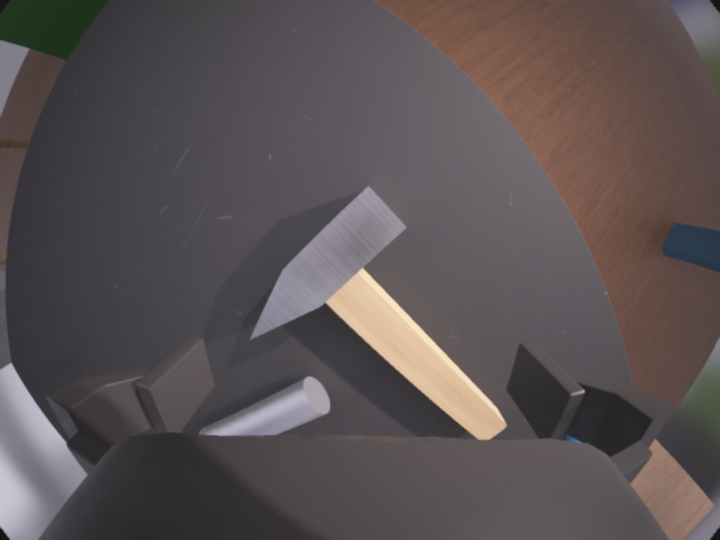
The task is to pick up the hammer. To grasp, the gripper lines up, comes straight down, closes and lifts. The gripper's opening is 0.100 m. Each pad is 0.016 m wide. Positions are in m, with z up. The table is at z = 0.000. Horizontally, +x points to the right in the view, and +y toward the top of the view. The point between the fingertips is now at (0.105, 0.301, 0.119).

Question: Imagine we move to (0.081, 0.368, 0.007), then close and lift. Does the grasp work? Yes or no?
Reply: No

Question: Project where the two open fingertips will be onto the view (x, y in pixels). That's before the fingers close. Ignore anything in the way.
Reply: (253, 182) and (402, 180)

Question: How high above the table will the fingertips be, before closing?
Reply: 0.007 m

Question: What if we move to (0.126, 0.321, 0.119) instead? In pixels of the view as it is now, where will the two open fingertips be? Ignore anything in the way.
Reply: (255, 313) and (570, 311)

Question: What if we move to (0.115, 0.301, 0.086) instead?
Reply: (265, 324) and (496, 325)
